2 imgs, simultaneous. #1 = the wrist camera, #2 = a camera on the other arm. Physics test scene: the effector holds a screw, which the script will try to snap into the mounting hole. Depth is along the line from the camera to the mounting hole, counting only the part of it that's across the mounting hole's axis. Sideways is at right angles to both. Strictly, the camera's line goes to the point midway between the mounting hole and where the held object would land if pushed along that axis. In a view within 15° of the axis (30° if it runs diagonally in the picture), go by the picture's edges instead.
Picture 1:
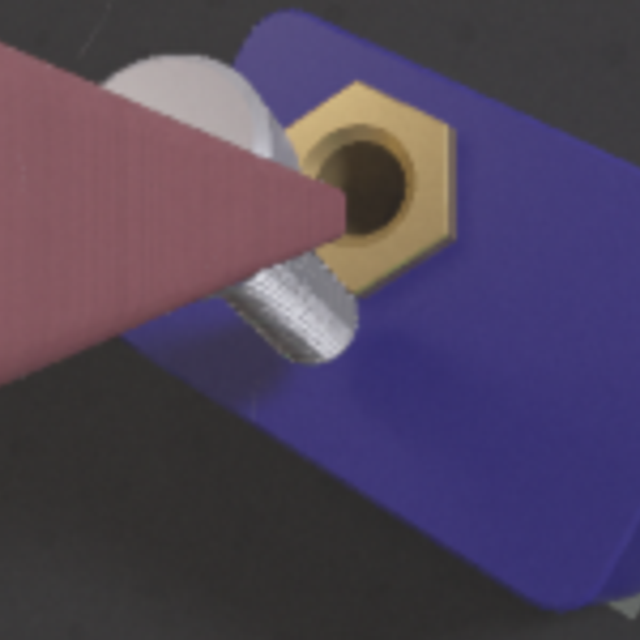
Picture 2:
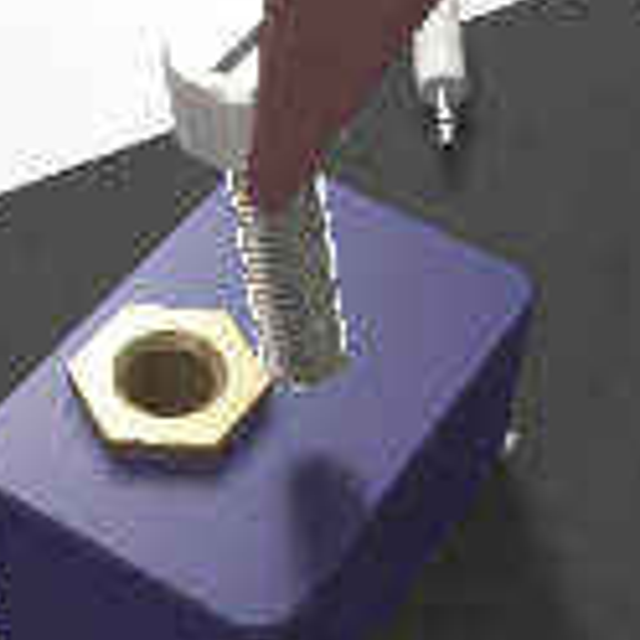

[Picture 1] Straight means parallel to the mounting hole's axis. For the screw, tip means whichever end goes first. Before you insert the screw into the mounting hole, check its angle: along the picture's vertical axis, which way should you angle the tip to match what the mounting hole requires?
Up
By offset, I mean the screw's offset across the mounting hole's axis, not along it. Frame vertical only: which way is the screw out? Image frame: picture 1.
Toward the bottom
